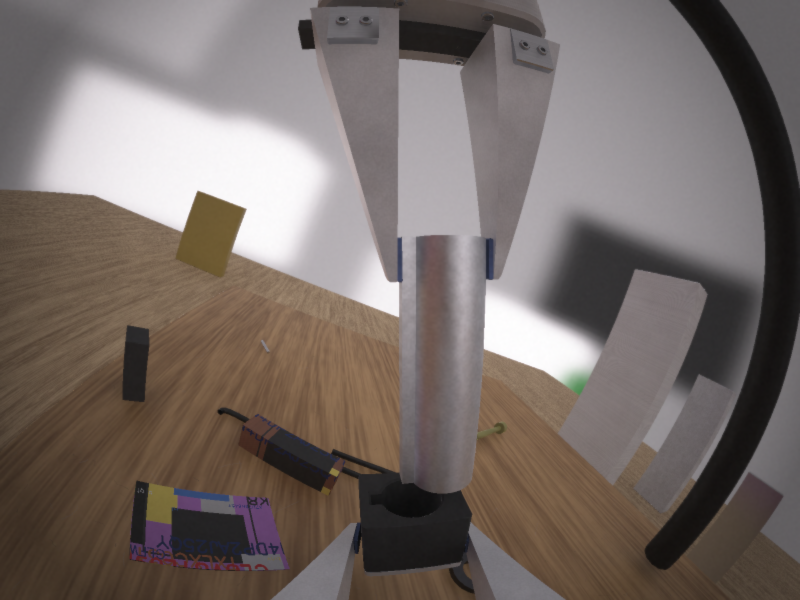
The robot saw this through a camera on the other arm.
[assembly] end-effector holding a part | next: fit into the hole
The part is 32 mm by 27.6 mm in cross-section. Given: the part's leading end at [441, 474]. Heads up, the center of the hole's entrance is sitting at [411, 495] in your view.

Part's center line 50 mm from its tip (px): [447, 370]
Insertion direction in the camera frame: [-0.03, 0.99, 0.11]
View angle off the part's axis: 53°
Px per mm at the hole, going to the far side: 1.4
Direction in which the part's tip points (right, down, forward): [0.00, 0.99, 0.10]
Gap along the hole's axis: 11 mm
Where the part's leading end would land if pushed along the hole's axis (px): [439, 492]
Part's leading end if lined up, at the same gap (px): [412, 477]
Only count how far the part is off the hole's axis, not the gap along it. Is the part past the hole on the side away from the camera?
Yes
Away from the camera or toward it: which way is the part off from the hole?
away
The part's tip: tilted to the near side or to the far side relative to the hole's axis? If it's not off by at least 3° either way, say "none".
none
